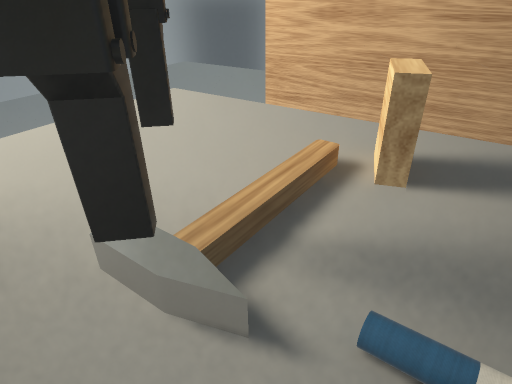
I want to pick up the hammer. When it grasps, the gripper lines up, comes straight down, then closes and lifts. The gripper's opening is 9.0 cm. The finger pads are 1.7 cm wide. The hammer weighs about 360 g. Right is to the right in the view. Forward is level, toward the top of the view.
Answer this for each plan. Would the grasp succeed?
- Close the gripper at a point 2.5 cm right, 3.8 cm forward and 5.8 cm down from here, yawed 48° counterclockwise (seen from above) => Yes.
